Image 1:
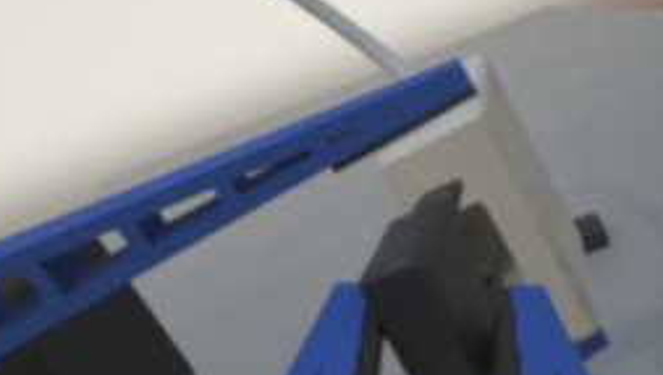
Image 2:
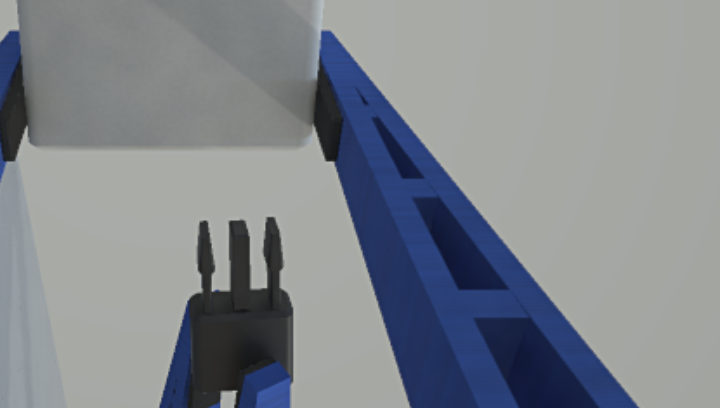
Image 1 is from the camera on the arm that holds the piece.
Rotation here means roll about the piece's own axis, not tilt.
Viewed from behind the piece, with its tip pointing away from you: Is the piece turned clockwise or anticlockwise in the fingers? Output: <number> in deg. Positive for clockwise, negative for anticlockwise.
-27
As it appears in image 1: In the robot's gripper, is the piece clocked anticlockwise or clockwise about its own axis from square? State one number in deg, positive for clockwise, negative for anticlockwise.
-27
